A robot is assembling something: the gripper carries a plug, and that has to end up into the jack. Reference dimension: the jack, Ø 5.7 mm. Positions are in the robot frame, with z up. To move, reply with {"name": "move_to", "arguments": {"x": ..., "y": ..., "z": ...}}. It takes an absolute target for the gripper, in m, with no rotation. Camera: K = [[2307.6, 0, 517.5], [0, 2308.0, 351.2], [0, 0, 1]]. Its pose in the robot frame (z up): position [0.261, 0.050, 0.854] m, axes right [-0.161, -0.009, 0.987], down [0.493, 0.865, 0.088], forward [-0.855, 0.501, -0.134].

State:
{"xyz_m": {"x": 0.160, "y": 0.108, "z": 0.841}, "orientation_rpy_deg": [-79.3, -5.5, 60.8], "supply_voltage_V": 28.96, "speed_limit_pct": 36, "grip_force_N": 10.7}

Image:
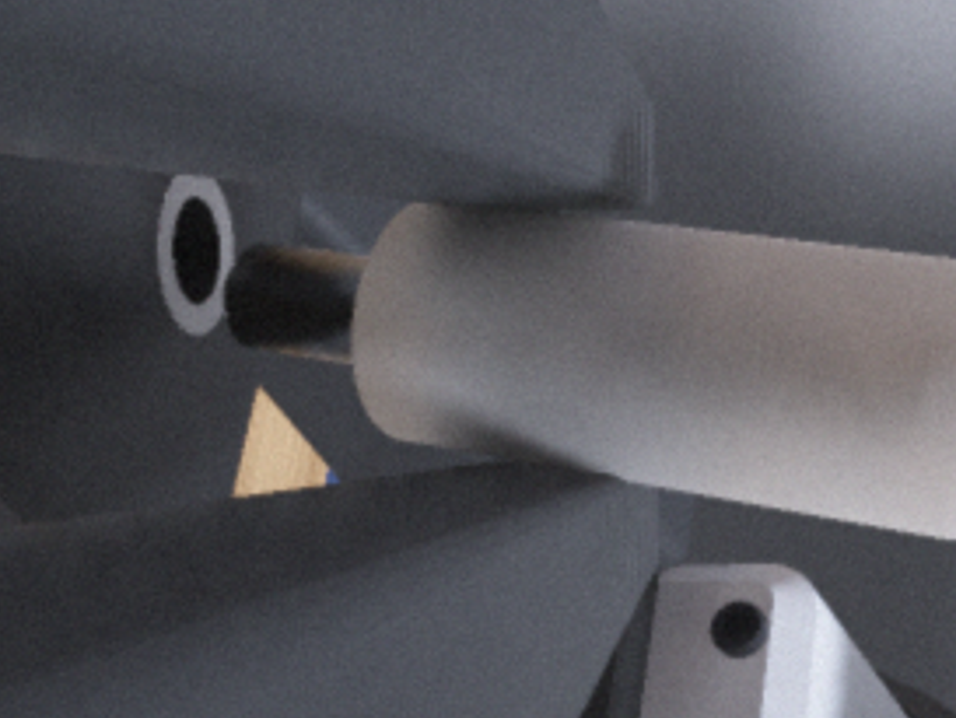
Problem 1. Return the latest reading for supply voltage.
28.96 V
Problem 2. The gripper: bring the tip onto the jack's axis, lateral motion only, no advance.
{"name": "move_to", "arguments": {"x": 0.159, "y": 0.106, "z": 0.841}}
